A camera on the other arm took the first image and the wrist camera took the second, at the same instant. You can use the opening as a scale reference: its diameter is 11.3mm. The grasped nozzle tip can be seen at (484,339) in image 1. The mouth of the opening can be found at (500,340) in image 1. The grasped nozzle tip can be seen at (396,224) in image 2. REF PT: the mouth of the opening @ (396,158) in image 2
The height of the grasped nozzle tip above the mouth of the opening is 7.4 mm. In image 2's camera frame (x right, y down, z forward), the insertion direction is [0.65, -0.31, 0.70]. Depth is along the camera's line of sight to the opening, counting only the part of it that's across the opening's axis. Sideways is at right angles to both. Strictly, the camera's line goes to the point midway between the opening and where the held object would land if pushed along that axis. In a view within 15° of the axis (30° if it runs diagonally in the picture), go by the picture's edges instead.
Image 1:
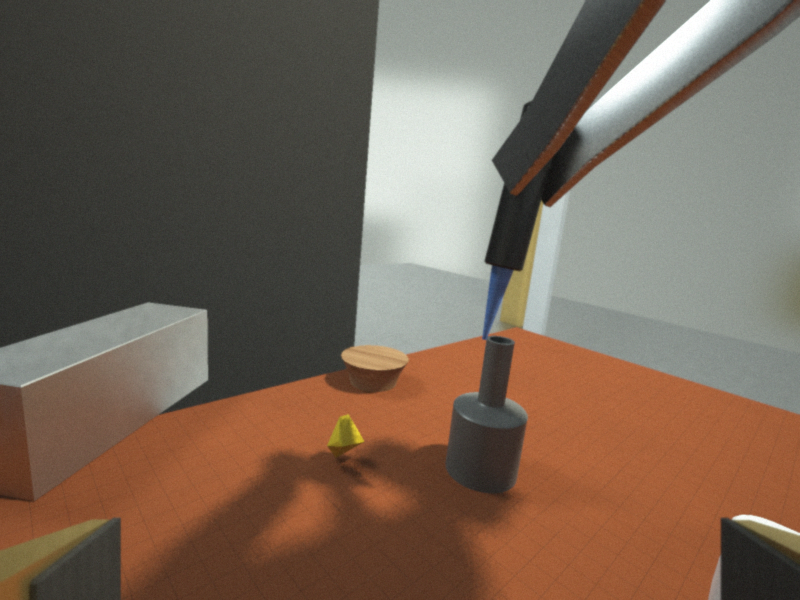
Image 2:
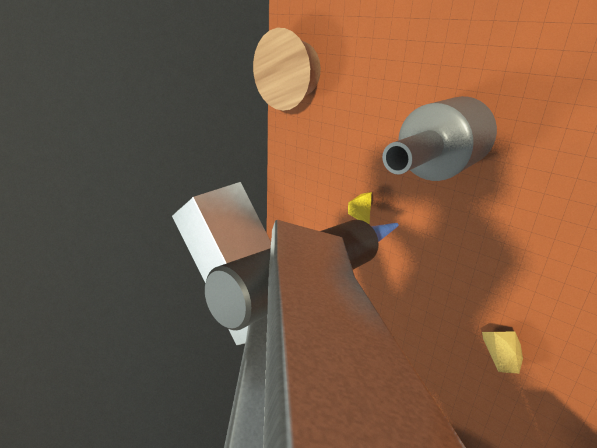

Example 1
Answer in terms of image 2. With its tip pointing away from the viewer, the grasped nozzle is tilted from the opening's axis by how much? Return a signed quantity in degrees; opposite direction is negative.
6.9

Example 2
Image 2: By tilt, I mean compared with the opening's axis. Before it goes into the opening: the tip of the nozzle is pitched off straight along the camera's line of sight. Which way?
Away from the lens

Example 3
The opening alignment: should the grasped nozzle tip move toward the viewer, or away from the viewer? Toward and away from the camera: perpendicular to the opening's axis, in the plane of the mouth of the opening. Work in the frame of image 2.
Toward

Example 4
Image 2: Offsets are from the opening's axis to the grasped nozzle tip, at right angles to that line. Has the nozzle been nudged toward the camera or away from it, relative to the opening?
Away from it

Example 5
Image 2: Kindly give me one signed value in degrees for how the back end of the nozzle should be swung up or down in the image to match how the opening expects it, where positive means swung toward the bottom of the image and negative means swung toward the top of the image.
+5.3°
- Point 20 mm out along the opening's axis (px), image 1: (506,303)
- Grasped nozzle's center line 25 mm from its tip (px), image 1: (497,287)
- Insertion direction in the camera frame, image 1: [-0.09, 0.97, 0.22]
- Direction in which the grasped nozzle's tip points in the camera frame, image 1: [-0.22, 0.97, 0.14]
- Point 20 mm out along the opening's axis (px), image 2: (374,167)
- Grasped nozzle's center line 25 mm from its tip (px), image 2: (370,236)
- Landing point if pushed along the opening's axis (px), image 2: (403,220)
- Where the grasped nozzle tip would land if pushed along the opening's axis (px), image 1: (481,354)

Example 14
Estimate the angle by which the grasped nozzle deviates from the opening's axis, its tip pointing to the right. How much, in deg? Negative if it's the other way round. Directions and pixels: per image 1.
-5.9

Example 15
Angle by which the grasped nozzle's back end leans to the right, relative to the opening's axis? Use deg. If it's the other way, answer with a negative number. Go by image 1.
5.9
